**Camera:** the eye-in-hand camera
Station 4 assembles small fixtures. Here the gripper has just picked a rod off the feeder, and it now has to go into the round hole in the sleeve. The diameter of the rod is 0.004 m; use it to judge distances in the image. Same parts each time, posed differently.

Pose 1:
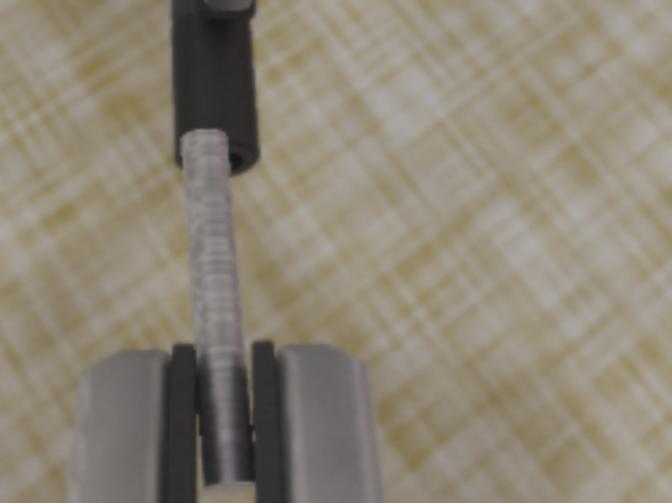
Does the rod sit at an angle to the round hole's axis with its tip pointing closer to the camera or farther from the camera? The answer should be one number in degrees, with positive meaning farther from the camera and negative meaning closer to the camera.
+0.2
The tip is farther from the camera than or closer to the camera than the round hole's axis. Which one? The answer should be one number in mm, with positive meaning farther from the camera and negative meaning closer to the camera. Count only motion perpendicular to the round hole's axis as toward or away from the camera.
-9
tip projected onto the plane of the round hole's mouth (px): (203, 122)

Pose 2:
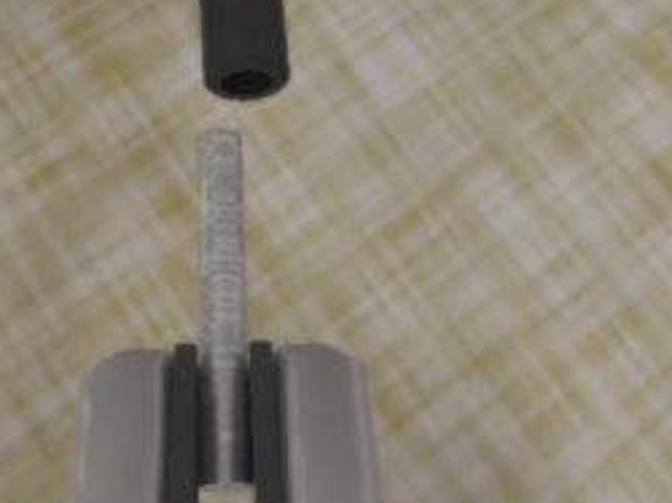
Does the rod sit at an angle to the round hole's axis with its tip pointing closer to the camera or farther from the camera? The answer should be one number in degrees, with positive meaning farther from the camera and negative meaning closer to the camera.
+0.2
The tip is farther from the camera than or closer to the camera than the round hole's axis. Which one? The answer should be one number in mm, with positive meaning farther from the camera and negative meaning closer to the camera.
-3
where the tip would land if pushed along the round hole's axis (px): (216, 71)

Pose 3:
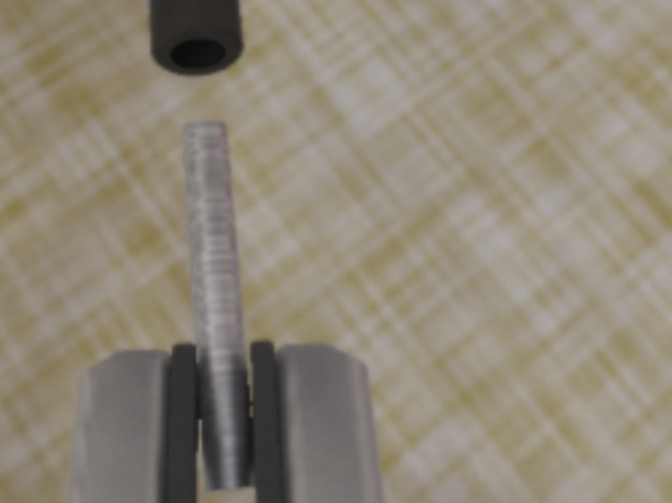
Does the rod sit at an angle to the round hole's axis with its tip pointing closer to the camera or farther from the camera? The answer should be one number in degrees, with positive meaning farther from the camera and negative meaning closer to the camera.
-10.7
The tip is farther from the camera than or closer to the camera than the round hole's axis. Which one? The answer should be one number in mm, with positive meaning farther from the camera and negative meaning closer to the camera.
+3
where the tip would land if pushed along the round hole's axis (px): (200, 70)

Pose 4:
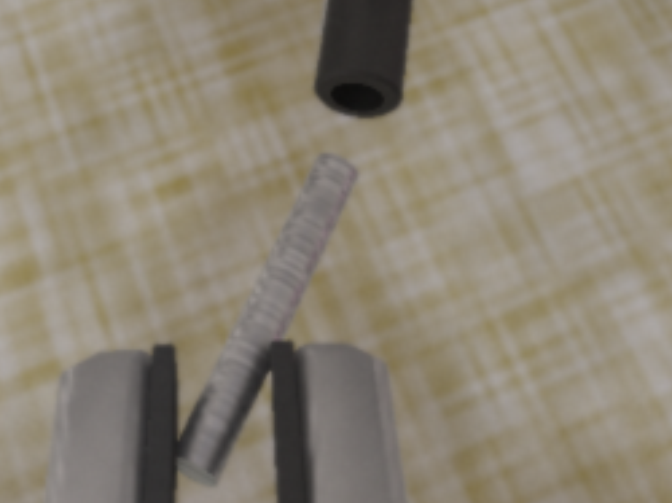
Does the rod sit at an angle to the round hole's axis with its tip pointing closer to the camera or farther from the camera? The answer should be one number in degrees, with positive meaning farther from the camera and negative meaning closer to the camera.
+3.7
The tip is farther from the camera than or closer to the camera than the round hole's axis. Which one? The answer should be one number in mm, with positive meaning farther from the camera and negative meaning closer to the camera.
+1
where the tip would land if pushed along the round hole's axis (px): (346, 99)

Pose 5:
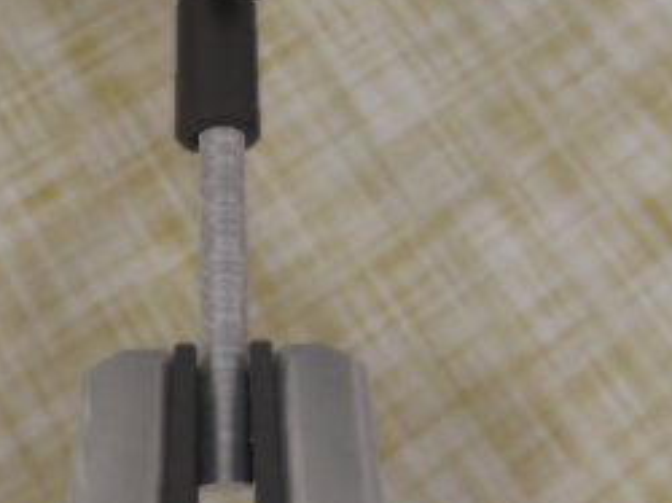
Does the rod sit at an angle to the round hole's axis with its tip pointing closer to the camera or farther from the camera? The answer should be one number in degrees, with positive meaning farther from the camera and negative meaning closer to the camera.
0.0
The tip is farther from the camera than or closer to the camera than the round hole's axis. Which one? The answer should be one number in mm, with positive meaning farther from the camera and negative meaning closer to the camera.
-8
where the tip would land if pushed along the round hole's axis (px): (221, 101)

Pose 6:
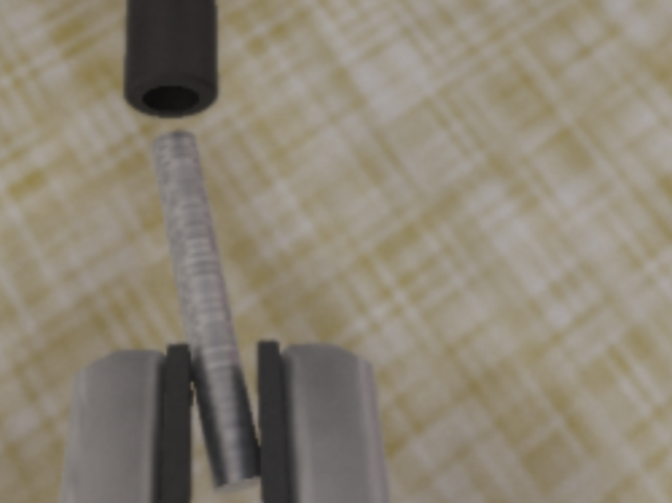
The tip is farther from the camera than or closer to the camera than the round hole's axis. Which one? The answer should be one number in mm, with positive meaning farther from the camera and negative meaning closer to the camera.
+4
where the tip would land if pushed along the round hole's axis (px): (173, 121)

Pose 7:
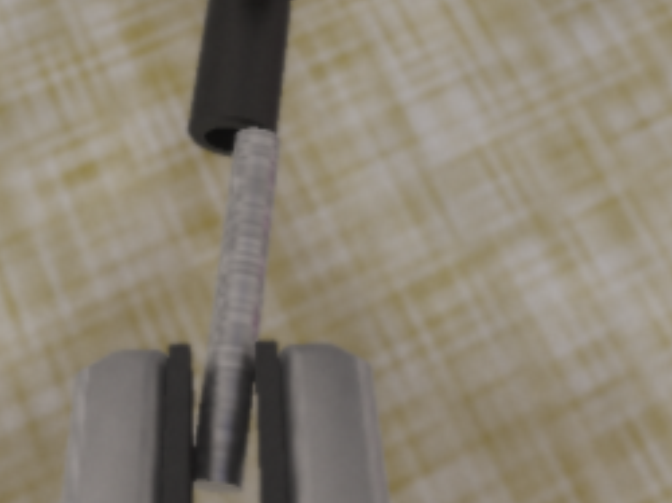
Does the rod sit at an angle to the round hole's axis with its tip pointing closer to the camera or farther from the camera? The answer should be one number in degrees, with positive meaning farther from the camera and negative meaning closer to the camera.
0.0
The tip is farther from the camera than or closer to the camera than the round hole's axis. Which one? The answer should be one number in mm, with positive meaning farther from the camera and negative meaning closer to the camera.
-3
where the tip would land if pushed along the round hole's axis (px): (259, 127)

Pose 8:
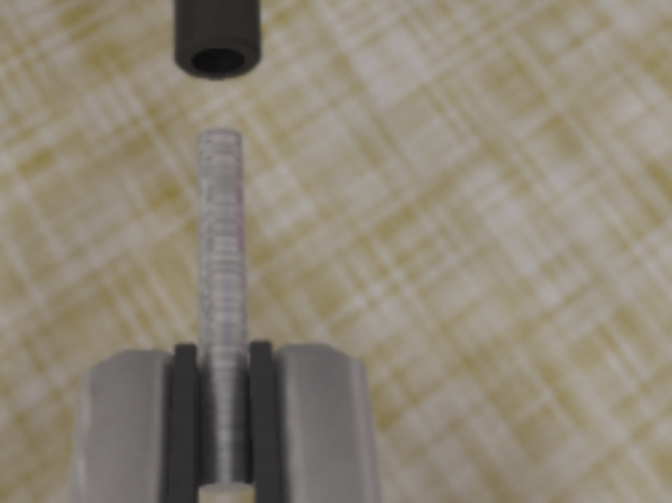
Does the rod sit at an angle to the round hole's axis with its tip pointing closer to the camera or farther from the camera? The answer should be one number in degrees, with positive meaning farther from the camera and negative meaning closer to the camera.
0.0
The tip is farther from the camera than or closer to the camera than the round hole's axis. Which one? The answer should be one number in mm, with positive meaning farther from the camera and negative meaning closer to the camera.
0
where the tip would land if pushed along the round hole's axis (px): (218, 61)
